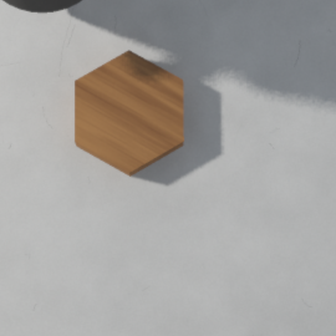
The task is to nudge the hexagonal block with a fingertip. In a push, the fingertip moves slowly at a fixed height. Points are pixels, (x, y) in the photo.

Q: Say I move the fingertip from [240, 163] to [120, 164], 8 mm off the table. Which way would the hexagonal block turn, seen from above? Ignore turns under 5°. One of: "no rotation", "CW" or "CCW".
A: CW
